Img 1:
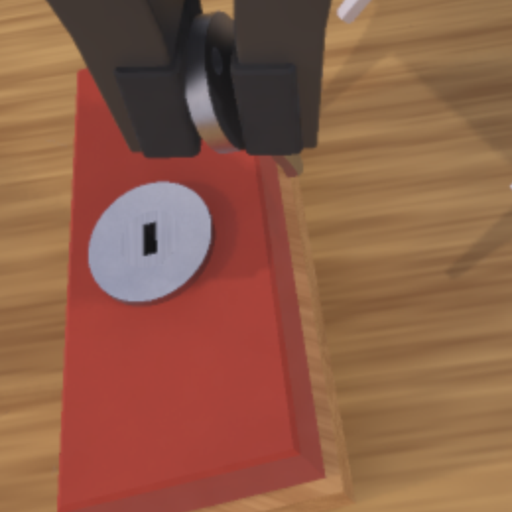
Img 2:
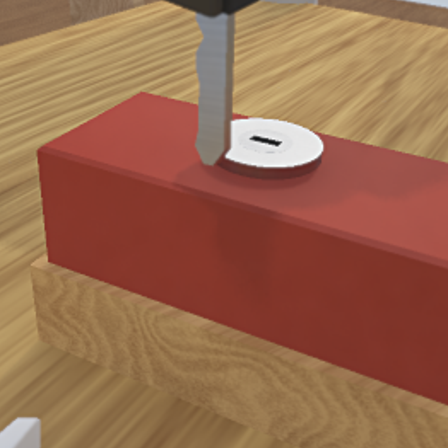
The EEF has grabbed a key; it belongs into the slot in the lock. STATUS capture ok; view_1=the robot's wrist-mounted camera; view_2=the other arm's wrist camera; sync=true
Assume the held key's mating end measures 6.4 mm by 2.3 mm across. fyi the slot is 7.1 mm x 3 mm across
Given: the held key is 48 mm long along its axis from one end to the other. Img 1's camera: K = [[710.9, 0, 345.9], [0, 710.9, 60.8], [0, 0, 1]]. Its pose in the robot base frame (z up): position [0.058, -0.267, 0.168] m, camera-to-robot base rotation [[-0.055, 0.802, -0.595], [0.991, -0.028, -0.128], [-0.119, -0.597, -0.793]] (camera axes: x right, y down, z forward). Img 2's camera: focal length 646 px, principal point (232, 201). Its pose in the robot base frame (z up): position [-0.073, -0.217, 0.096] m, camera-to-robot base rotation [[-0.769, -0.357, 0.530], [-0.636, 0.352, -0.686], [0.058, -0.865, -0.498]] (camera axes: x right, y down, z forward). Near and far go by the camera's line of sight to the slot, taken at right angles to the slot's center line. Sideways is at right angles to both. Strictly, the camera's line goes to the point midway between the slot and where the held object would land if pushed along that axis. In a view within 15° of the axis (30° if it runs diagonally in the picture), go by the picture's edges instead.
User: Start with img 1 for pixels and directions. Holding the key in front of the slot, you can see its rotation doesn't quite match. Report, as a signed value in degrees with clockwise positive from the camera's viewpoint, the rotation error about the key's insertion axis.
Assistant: +9 degrees

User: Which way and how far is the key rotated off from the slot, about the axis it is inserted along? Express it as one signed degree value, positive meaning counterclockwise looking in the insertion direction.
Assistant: -9°

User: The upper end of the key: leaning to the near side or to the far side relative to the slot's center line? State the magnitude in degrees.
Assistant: Near side, 2 degrees

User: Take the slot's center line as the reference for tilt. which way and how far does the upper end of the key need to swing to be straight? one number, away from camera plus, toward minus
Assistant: +2°

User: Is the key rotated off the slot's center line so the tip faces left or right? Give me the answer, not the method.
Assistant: Right

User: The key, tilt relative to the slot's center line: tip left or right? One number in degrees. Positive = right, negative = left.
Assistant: 10

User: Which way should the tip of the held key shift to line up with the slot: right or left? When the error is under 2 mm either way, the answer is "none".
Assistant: Left

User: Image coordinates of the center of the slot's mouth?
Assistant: (149, 238)

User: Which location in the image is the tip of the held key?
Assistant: (297, 168)

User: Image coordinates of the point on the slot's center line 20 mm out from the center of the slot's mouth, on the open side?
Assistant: (112, 195)

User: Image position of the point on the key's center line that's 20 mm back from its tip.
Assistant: (262, 128)

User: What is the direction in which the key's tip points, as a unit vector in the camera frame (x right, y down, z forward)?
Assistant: [0.24, 0.48, 0.85]

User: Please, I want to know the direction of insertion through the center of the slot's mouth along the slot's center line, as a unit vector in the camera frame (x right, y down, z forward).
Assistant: [0.12, 0.60, 0.79]

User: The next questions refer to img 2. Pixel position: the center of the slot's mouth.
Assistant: (265, 140)

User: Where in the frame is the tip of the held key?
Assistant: (211, 163)

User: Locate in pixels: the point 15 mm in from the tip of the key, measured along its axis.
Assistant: (213, 77)

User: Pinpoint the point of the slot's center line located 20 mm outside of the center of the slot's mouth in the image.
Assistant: (273, 53)

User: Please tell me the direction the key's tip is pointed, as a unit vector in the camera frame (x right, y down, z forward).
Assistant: [-0.03, 0.94, 0.34]

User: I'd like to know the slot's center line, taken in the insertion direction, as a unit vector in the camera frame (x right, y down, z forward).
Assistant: [-0.06, 0.86, 0.50]

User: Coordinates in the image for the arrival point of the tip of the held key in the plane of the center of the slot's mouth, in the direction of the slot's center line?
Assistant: (209, 209)

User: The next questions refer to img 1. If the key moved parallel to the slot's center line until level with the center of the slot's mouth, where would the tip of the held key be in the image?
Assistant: (305, 189)

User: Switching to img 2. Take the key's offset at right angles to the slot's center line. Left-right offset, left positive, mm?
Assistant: 10.2 mm
